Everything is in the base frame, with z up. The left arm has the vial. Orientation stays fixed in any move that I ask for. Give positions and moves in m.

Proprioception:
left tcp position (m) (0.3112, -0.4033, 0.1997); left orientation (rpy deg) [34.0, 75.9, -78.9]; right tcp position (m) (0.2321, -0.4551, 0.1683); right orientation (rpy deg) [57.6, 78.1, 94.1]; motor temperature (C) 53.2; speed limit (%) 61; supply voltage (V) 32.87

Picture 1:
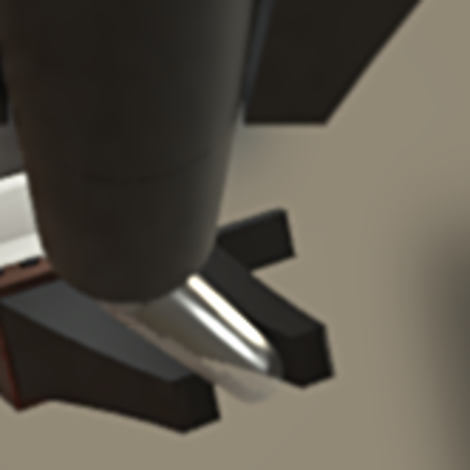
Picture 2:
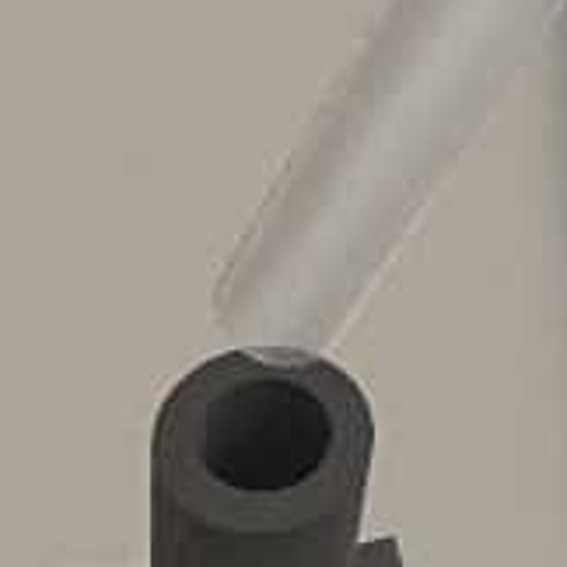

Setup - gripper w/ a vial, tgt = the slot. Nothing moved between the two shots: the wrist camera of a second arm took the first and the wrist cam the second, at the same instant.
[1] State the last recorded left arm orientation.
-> [34.0, 75.9, -78.9]
